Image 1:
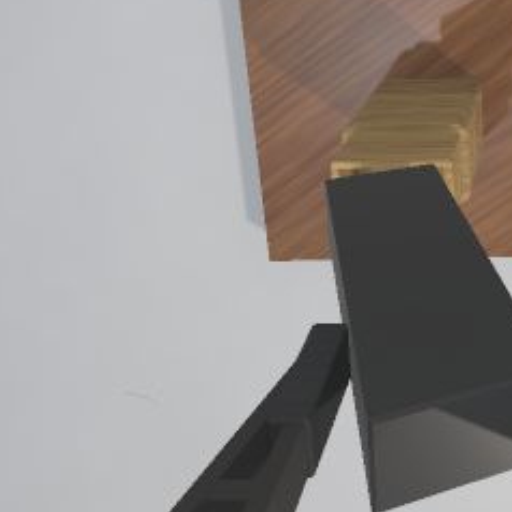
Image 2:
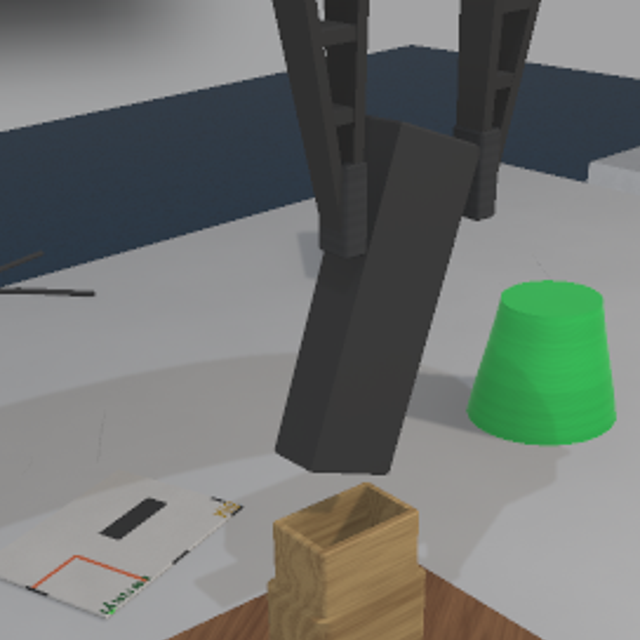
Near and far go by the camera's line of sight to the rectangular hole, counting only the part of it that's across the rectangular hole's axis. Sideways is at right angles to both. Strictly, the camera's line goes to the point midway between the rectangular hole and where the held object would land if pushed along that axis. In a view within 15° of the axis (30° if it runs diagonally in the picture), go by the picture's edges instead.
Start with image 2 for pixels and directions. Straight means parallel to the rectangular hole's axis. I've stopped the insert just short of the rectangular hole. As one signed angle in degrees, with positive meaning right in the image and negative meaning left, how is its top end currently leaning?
15.2°
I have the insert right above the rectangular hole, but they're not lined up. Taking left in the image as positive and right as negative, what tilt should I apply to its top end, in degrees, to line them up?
15.2°
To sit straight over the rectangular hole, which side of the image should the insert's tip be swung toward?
Right
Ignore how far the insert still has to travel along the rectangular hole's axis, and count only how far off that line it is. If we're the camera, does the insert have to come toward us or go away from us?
toward us
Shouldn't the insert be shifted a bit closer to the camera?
Yes
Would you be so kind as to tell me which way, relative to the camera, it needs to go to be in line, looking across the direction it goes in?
Toward the camera
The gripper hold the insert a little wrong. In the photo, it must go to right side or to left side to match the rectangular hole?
Right side
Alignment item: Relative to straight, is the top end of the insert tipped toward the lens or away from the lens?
The top end is tipped 15.6° away from the lens.
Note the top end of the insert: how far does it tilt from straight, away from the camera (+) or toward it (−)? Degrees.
15.6°
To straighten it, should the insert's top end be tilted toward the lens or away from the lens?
Toward the lens, 15.6 degrees.
